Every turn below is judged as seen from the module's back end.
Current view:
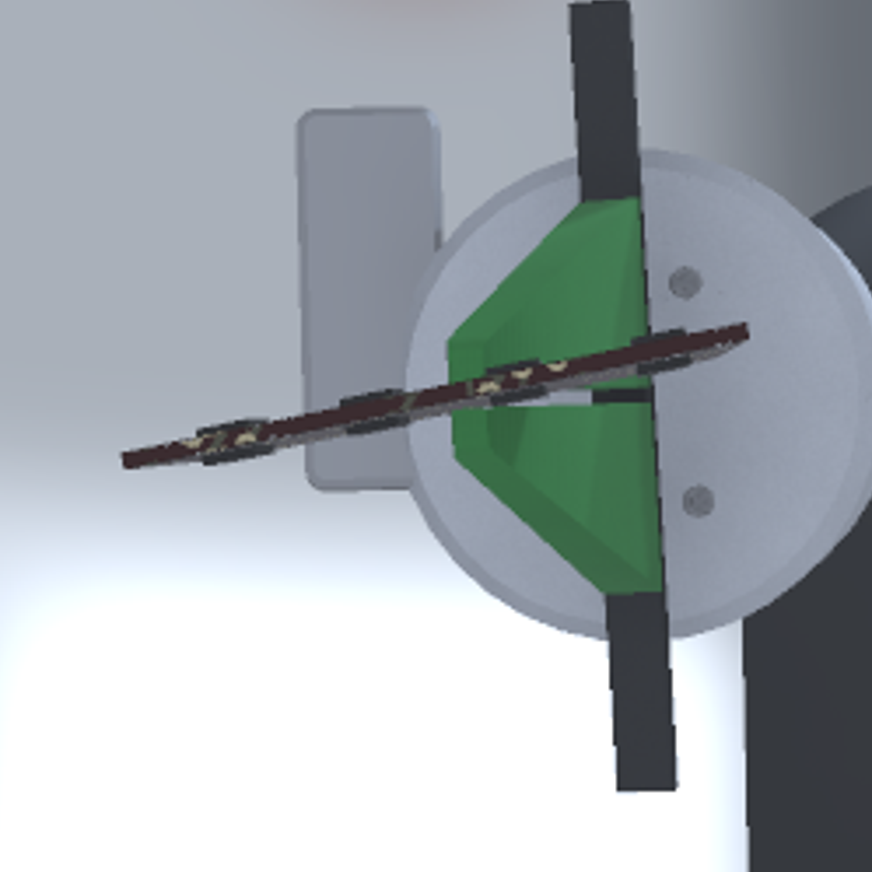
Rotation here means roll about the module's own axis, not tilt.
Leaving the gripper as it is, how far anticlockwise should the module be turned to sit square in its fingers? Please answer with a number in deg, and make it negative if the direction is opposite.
8.2
